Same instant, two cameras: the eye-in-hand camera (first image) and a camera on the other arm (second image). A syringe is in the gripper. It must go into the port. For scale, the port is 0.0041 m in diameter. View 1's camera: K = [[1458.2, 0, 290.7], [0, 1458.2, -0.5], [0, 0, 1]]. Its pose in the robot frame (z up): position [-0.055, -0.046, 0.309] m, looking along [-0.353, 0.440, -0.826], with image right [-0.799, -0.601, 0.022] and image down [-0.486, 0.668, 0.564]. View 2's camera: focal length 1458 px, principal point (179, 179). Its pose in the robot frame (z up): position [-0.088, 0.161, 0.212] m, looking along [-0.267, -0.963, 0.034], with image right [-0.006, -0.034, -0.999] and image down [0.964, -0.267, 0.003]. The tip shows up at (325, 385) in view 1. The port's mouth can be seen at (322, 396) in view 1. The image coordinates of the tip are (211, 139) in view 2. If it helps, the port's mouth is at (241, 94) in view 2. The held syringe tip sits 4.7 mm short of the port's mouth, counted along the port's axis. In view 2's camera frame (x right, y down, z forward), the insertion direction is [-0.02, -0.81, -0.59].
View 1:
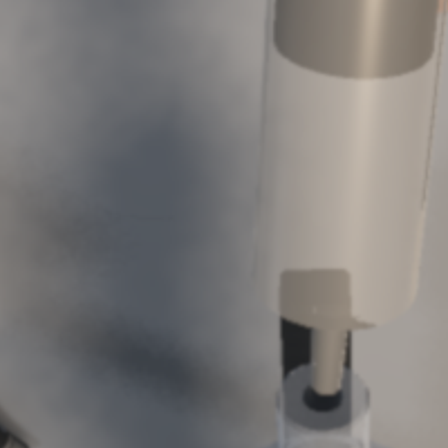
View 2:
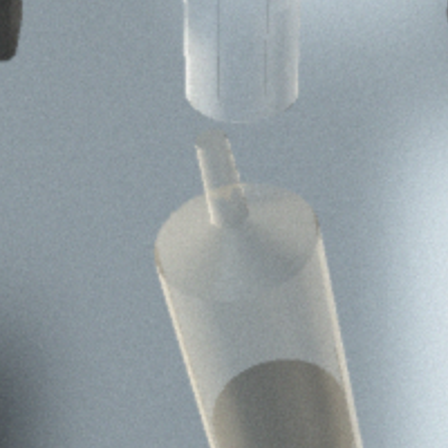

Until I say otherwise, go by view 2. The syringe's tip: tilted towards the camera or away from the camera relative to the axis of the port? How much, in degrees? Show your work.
Tip at (211, 139)
30 mm back along its center line: (267, 366)
If it were straight, that would be at (213, 388)
The difference has a component of 17.5 px away from the camera
At about 7.04 px/mm, that's 17.5 / 7.04 = 2.5 mm
Its rear end leans asin(2.5 / 30) = 5° that way, so its tip points towards the camera
Answer: towards, 5°
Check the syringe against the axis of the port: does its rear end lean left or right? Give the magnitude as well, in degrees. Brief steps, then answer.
Tip at (211, 139)
30 mm back along its center line: (267, 366)
If it were straight, that would be at (213, 388)
The difference has a component of 54.3 px right
At about 10.05 px/mm, that's 54.3 / 10.05 = 5.4 mm
Its rear end leans asin(5.4 / 30) = 10° that way, so its tip points left
Answer: right, 10°
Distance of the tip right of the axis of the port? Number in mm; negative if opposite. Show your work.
Tip at (211, 139), port at (241, 94)
Gap along the axis ≈ 4.7 mm
Pushed straight in, it lands at (210, 93)
Its miss has a component of 31.0 px left
Scale that way ≈ 11.78 px/mm
Offset = 31.0 / 11.78 = 2.6 mm
Answer: -2.6
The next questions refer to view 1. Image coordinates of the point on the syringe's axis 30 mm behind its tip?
(347, 112)
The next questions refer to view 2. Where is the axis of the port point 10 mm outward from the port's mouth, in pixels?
(241, 189)
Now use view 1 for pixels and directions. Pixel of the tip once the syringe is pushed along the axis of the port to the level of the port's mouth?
(326, 417)
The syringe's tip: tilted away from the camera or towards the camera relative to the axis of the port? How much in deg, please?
towards, 11°
